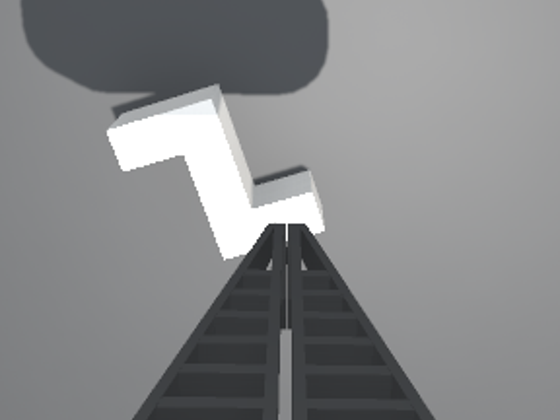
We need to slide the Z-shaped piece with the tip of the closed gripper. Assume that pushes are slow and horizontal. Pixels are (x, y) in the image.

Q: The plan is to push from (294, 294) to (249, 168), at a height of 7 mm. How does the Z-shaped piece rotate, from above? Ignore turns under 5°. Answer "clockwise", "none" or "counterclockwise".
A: counterclockwise
